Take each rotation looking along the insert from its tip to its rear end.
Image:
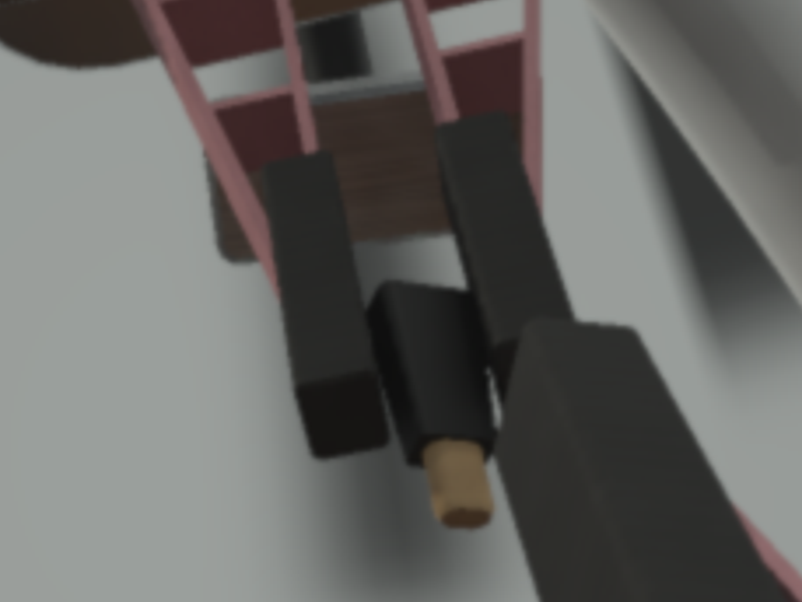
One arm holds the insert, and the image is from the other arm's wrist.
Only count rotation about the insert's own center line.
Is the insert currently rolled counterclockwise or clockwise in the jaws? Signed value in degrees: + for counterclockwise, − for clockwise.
-27
